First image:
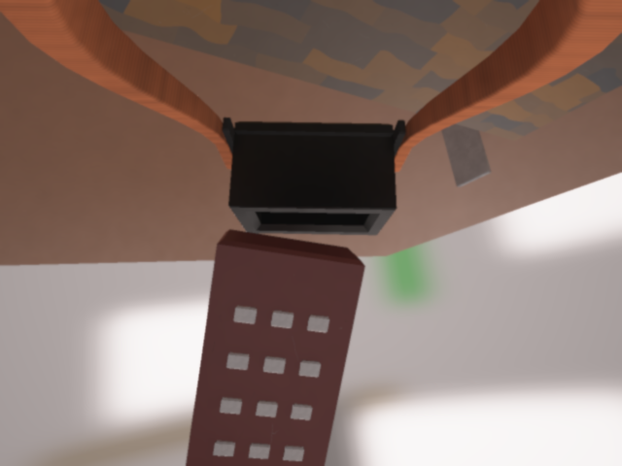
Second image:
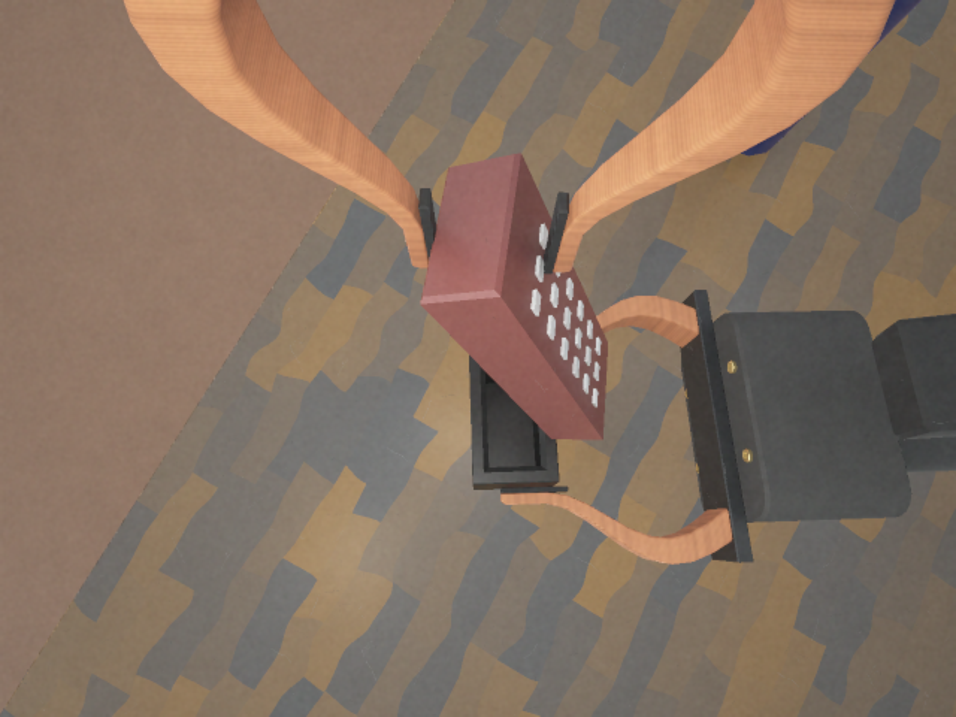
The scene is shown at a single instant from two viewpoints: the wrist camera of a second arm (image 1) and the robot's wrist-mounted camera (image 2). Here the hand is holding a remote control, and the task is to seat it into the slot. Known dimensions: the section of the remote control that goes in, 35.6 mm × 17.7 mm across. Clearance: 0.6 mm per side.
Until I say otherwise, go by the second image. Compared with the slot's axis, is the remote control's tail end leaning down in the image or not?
No
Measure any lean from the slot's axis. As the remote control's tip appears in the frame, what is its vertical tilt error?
Tip tilted down
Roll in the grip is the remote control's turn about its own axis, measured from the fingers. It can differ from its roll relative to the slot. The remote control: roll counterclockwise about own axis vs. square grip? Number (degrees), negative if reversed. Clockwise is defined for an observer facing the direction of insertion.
-6
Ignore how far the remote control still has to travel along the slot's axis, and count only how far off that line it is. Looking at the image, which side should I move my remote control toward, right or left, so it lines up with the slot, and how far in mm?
Left, 23.4 mm
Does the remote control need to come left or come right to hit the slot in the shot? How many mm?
Left, 23.4 mm
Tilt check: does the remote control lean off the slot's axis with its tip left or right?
Right
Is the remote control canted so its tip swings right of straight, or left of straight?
Right
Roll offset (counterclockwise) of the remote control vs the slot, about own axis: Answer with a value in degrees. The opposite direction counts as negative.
-9
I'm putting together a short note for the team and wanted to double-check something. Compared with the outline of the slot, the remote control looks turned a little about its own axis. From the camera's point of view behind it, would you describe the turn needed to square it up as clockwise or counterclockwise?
Counterclockwise
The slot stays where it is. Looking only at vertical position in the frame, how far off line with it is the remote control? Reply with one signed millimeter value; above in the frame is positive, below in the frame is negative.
+6.0 mm
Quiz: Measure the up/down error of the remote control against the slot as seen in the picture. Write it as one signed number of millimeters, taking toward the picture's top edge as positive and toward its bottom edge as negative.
+6.0 mm
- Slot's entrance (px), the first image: (312, 223)
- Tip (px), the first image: (291, 243)
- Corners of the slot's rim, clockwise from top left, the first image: (252, 213), (372, 215), (363, 231), (260, 229)
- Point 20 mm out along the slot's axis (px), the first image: (311, 283)
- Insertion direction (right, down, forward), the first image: [0.02, -0.97, 0.25]
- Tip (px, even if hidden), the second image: (581, 391)
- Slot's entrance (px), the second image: (512, 415)
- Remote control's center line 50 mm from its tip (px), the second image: (537, 325)
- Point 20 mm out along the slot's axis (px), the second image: (515, 403)
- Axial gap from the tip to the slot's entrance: 12.5 mm
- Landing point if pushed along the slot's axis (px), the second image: (575, 399)
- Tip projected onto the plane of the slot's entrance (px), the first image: (293, 198)
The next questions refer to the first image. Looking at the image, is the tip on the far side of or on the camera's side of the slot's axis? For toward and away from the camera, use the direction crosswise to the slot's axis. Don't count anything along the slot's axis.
Camera's side
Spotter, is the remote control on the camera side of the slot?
Yes
